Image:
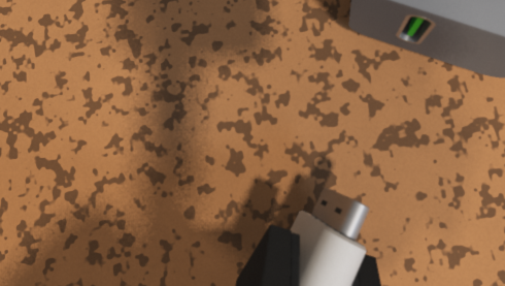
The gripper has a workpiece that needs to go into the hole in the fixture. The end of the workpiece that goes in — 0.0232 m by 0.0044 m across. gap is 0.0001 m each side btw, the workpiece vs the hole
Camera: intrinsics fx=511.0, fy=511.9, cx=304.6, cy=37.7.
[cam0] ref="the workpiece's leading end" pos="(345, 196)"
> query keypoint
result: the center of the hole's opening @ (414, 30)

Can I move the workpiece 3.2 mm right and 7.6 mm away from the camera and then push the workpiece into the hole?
No. That move goes the wrong way. Swing the workpiece's tail end 7 deg right and 7 deg away from the camera, pivoting on its leading end. Twist it 19 deg counterclockwise, as seen from its tail end. Shift the workpiece 3.2 mm right and 7.6 mm toward the camera. Then slide it straight in.
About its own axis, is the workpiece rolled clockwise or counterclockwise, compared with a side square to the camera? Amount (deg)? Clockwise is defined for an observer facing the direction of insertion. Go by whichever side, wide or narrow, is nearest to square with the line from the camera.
clockwise, 22 deg
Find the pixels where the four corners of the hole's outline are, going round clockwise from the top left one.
(411, 14), (433, 21), (416, 43), (398, 37)
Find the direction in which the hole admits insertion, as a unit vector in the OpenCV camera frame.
[0.33, -0.93, 0.17]
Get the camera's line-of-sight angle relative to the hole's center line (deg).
75 deg
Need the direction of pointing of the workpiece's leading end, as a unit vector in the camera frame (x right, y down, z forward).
[0.45, -0.85, 0.26]
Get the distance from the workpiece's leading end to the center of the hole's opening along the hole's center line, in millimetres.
40.7 mm
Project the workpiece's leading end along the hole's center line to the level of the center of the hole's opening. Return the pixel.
(398, 33)
